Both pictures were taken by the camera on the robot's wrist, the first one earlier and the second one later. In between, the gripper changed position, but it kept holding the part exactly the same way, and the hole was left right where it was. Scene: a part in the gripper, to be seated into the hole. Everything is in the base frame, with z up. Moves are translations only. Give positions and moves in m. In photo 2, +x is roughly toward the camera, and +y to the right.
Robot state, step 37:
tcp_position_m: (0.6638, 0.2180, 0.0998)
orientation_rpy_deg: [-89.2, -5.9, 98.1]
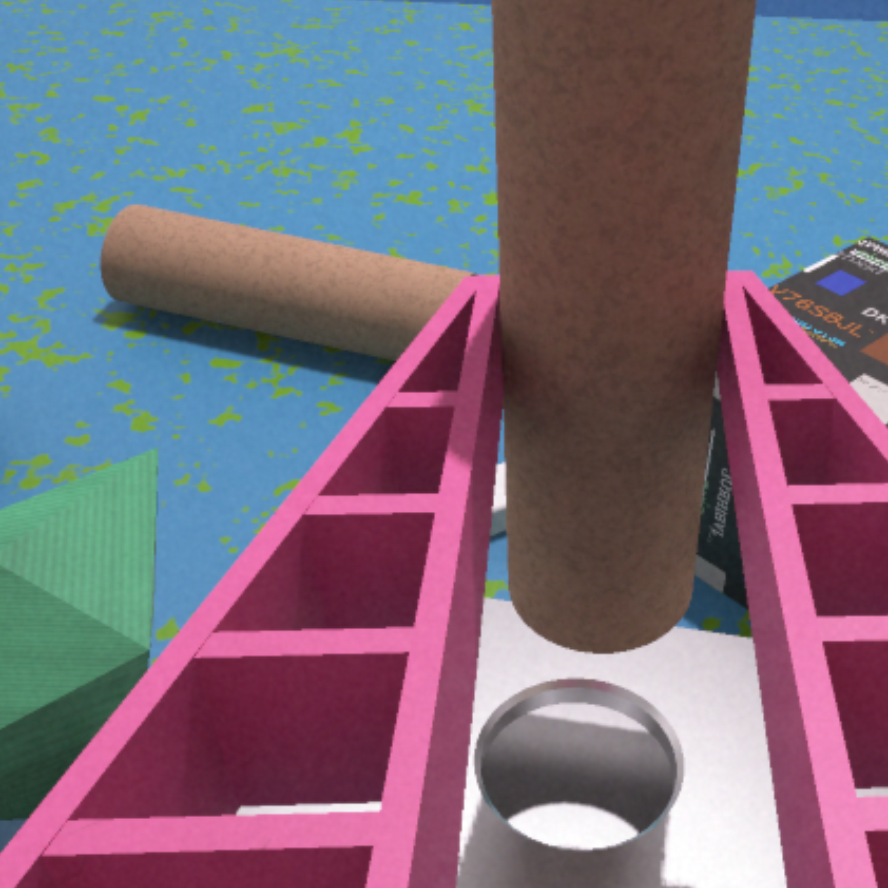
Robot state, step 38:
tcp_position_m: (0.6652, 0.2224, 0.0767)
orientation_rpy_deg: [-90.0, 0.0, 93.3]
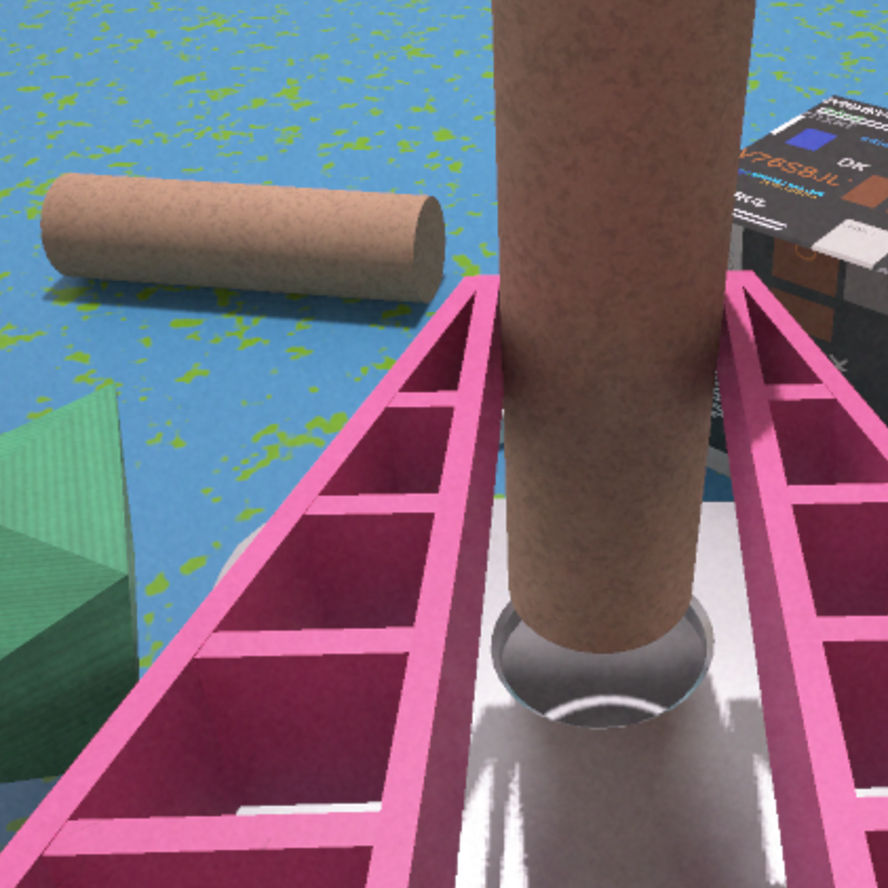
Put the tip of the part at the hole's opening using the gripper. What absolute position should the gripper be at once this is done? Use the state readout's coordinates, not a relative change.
(0.6692, 0.2227, 0.0690)

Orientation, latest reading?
[-90.0, 0.0, 93.3]

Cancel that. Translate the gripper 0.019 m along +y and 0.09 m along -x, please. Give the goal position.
(0.5752, 0.2414, 0.0767)
